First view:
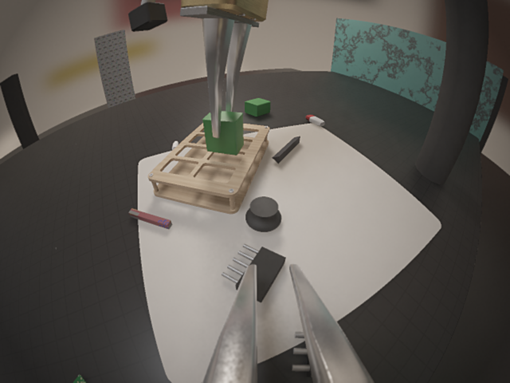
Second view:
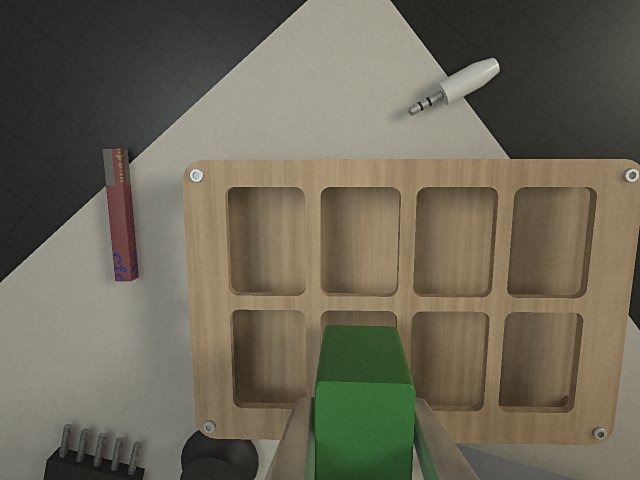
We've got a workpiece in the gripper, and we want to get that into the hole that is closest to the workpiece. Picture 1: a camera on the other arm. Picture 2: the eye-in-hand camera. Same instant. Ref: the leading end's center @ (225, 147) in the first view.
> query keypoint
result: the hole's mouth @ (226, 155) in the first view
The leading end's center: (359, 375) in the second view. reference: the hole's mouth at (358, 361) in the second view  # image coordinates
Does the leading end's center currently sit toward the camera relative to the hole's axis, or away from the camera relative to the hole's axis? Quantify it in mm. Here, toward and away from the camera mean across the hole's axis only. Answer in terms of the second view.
0.0 mm
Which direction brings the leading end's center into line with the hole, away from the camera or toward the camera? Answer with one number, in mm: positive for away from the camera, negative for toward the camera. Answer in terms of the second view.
0.0
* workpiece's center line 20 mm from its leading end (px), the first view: (224, 132)
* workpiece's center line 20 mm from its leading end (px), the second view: (361, 407)
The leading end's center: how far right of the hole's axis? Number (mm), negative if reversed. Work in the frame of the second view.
0.0
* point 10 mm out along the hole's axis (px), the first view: (225, 148)
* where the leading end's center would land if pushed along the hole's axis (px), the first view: (226, 155)
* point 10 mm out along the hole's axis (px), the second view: (359, 374)
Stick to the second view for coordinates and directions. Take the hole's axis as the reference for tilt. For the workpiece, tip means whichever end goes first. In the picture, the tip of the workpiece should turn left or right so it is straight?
left
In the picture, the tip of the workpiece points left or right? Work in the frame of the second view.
right
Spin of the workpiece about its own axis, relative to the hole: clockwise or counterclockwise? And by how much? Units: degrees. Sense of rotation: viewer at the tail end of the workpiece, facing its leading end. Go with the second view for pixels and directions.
0°
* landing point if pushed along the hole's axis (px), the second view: (358, 361)
